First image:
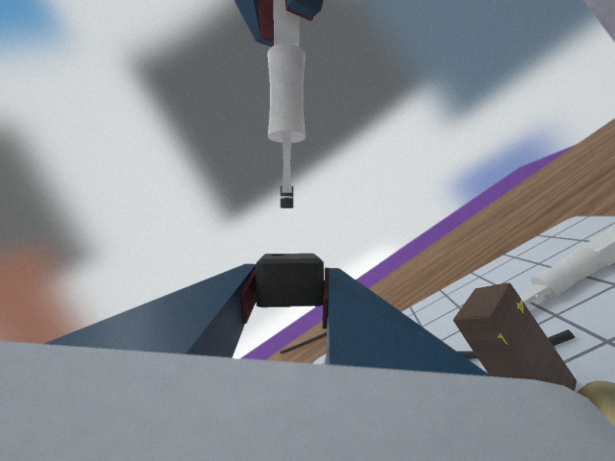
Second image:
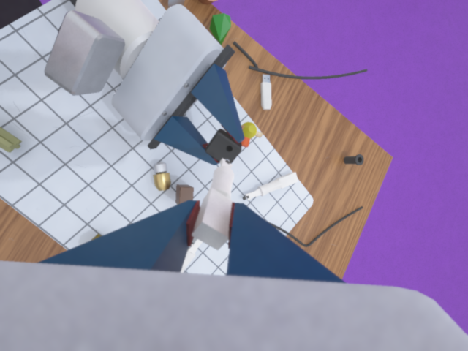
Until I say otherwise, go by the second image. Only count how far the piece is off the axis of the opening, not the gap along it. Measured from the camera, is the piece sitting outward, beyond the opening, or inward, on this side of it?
Outward
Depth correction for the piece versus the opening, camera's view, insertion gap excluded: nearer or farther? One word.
nearer
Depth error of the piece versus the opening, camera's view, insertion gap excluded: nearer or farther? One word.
farther
